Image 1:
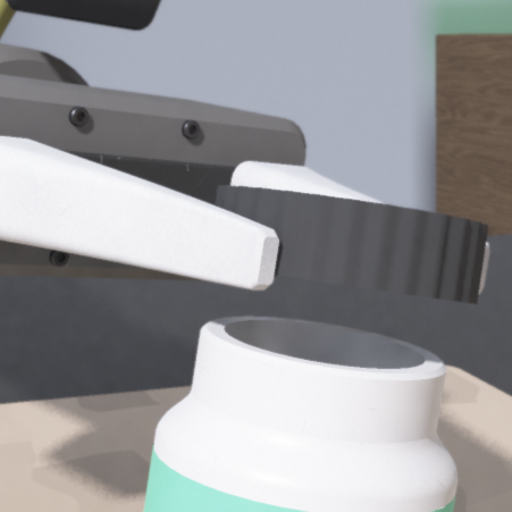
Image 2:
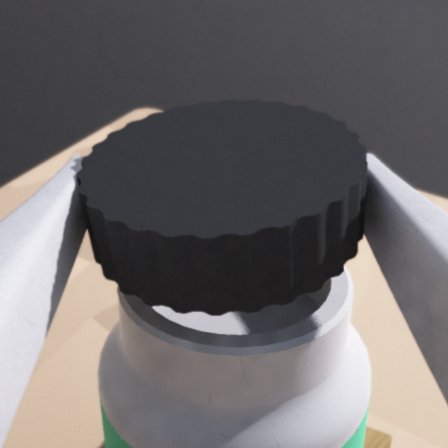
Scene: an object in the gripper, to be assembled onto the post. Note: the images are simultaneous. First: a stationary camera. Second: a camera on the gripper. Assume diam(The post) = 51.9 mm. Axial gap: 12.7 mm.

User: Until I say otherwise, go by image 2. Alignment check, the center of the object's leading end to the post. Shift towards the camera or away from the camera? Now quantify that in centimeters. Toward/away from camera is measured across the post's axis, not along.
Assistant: 0.0 cm
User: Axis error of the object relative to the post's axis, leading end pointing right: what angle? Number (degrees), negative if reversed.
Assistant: 5
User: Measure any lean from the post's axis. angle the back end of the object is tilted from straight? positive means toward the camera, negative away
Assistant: +6°
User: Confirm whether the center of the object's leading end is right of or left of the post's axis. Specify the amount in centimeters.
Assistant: left, 0.2 cm
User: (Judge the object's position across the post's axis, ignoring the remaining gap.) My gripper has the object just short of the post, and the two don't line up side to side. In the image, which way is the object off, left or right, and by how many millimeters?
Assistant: Left, 2 mm
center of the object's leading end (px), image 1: [341, 284]
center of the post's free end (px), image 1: [324, 343]
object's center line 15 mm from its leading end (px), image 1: [351, 212]
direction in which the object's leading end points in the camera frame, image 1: [-0.15, 0.99, -0.02]
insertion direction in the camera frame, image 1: [-0.15, 0.98, 0.11]
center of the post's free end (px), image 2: [234, 273]
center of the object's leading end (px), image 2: [226, 222]
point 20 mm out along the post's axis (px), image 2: [235, 191]
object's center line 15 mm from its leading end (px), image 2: [220, 160]
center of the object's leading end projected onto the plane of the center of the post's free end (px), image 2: [226, 272]
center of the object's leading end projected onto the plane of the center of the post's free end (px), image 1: [331, 343]
